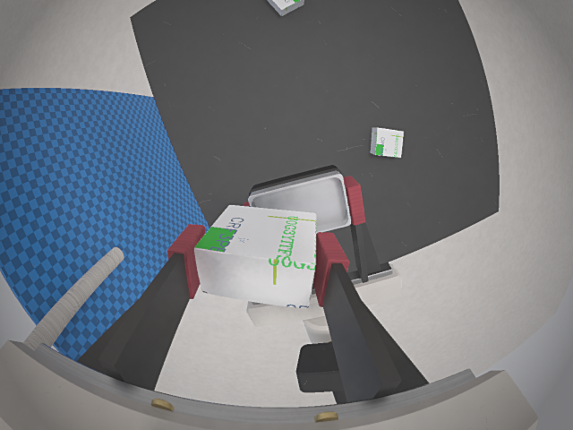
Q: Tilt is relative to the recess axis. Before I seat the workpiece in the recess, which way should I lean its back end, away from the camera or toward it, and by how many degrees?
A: Toward the camera, by 4 degrees.

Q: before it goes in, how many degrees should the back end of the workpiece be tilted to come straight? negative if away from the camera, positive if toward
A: +4°

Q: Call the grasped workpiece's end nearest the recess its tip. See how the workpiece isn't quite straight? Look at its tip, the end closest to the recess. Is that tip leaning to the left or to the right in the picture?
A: Right

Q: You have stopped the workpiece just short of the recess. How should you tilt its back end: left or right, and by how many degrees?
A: Right, 6°

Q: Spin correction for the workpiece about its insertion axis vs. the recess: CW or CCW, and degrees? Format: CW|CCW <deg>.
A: CCW 18

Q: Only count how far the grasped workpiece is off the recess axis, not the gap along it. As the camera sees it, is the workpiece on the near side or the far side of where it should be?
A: the far side

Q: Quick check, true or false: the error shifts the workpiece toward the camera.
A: False

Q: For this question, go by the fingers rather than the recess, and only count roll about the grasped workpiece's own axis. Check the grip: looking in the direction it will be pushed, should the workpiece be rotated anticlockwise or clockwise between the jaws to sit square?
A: It should be rotated clockwise between the jaws.

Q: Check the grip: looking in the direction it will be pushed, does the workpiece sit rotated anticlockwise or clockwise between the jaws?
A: It sits rotated anticlockwise between the jaws.

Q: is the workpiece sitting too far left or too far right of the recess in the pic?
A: too far left

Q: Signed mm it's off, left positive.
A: 19.1 mm

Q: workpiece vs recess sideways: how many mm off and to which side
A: 19.1 mm, left
